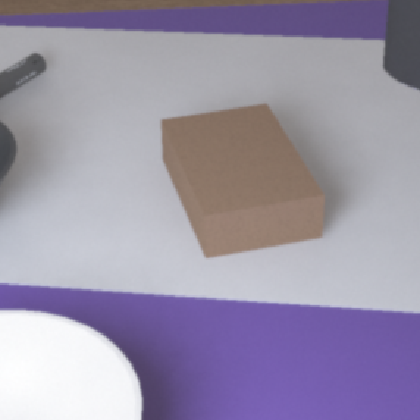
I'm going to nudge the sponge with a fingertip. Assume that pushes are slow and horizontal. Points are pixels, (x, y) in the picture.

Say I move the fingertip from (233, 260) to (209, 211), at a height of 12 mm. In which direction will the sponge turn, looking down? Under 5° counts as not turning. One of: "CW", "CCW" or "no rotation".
CW
